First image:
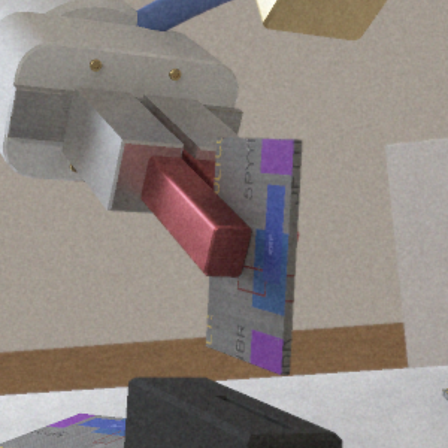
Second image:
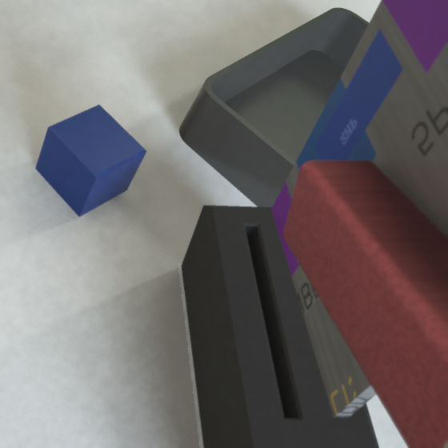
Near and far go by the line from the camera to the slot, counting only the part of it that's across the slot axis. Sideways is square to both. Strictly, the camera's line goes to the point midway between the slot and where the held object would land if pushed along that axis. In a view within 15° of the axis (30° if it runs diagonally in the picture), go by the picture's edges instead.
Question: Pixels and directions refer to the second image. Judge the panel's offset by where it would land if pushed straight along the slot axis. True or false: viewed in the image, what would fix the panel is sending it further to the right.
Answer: False
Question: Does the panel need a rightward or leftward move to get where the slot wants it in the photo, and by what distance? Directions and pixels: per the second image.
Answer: Leftward, 5.1 mm
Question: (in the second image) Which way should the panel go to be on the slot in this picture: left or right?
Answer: left
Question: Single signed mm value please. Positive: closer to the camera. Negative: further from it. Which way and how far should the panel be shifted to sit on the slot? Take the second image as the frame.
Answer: -3.0
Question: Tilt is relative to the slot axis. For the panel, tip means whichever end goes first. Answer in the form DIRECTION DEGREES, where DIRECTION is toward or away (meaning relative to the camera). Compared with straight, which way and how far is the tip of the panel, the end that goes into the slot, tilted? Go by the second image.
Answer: toward 2
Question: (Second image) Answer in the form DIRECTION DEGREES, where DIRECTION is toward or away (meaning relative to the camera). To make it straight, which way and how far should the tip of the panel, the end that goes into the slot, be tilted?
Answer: away 2
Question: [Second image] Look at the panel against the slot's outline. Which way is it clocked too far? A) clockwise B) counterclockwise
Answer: B
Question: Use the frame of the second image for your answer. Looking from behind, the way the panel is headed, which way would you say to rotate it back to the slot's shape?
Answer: Clockwise.
